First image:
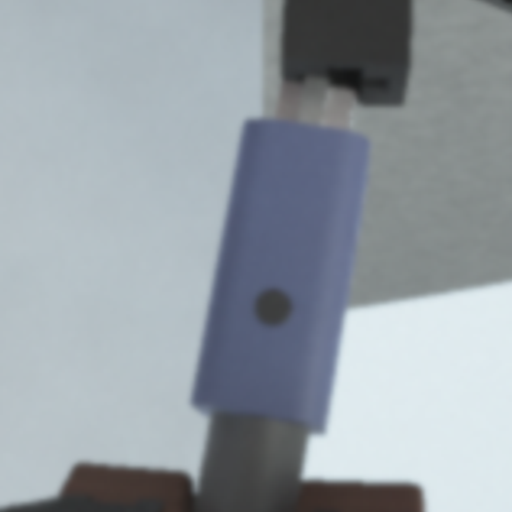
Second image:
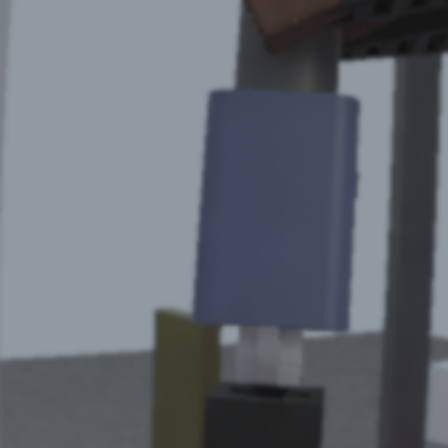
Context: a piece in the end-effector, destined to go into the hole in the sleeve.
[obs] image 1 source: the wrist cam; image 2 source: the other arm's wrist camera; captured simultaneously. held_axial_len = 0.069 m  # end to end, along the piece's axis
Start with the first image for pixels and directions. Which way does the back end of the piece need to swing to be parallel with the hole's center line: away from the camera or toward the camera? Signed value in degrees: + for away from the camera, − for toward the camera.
0
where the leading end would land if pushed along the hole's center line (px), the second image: (267, 388)
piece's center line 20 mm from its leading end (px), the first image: (279, 314)
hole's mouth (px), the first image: (344, 84)
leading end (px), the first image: (318, 89)
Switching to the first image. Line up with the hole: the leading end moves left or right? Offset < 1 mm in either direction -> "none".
right
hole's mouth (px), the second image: (268, 392)
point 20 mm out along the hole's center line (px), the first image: (334, 311)
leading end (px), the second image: (268, 384)
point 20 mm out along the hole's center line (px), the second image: (279, 190)
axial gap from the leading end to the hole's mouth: 0.5 mm
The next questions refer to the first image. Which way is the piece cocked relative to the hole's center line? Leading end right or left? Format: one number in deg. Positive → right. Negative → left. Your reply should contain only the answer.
6
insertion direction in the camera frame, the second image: [-0.05, 1.00, -0.07]
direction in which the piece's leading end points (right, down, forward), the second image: [-0.06, 0.98, -0.18]
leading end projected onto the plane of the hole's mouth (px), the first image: (318, 84)
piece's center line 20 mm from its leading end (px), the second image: (279, 189)
